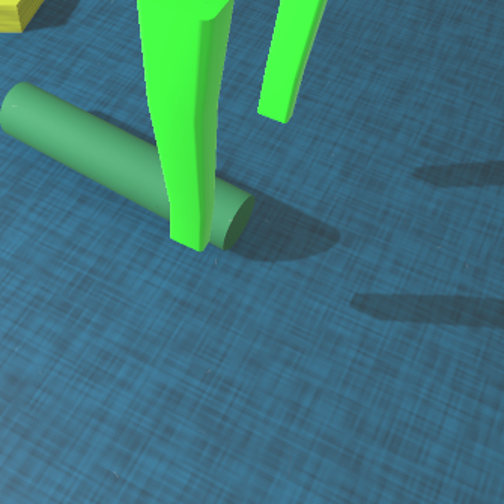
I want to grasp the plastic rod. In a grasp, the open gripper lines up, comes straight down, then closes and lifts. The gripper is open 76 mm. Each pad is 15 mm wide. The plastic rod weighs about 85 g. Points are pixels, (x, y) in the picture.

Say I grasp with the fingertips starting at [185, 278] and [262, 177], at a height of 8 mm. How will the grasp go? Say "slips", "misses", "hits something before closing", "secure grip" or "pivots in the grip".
secure grip
